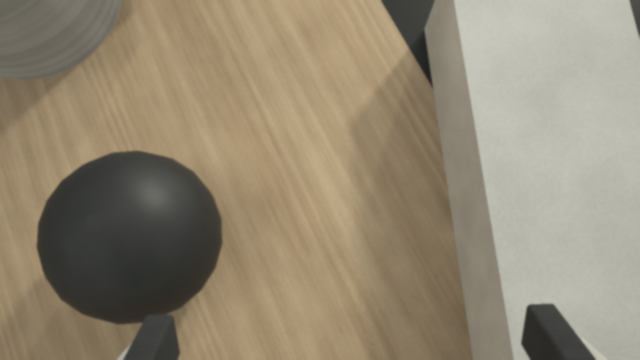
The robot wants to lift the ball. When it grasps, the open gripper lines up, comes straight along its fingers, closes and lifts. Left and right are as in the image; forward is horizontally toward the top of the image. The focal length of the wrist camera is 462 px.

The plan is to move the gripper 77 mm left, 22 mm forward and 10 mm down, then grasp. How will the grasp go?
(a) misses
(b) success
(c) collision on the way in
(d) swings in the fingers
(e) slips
e

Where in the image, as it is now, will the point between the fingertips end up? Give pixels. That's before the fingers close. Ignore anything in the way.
(76, 243)
